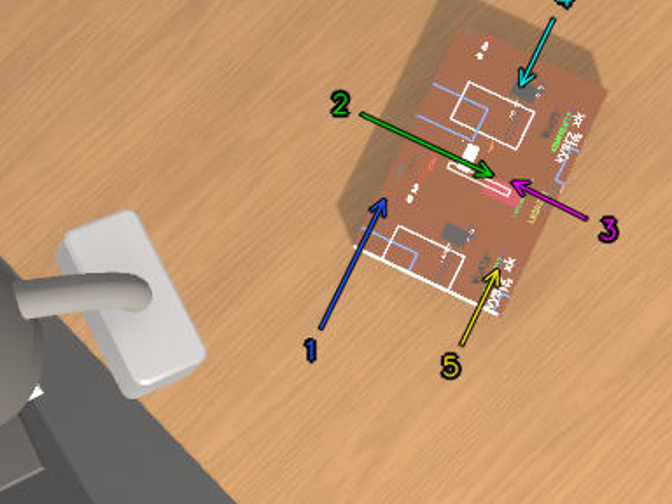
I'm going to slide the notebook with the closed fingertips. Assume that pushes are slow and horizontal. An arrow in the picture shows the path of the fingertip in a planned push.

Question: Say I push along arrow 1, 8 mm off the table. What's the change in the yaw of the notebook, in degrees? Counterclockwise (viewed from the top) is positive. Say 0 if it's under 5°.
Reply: -14
